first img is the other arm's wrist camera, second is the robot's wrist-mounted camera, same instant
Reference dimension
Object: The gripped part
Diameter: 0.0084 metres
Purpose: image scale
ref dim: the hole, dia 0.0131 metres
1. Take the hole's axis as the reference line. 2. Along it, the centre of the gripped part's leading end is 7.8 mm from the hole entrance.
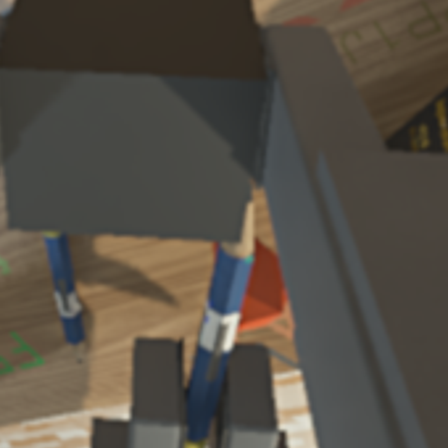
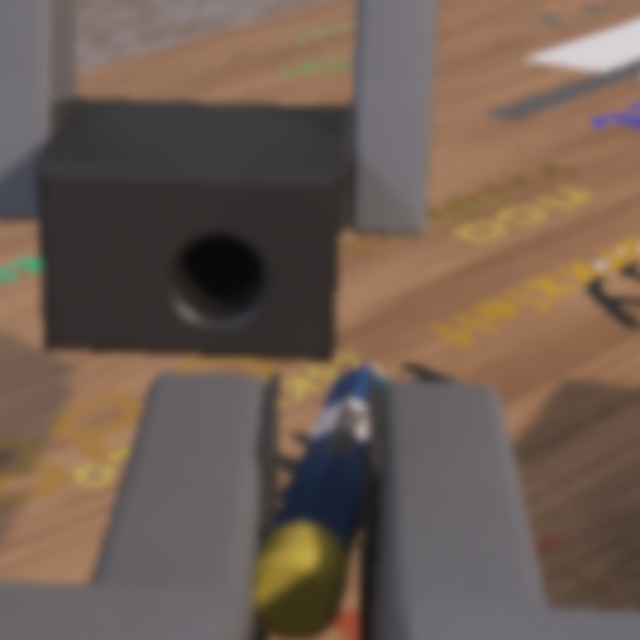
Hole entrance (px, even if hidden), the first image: [148, 180]
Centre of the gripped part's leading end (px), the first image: [251, 183]
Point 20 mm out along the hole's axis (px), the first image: [144, 246]
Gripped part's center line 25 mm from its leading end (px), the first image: [230, 272]
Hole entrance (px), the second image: [218, 280]
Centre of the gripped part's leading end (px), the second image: [373, 362]
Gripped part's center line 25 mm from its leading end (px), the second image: [357, 410]
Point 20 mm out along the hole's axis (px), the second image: [204, 333]
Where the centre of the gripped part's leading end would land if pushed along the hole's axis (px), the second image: [372, 341]
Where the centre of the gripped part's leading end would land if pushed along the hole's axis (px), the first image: [255, 157]

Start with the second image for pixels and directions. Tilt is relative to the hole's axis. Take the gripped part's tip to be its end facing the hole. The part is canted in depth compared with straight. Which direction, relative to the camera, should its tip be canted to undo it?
Toward the camera

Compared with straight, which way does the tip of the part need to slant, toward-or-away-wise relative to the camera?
Toward the camera

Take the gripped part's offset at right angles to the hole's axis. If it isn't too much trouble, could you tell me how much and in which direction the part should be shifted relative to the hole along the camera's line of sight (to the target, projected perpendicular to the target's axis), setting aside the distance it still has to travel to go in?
6.8 mm toward the camera

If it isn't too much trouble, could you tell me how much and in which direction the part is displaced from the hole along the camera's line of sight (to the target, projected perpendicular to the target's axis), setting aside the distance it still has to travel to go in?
6.8 mm away from the camera

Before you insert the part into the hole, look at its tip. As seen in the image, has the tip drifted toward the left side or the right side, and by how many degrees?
The right side, 6 degrees

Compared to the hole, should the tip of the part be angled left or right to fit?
Left.

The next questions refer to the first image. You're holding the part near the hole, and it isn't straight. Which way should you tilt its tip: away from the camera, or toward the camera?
toward
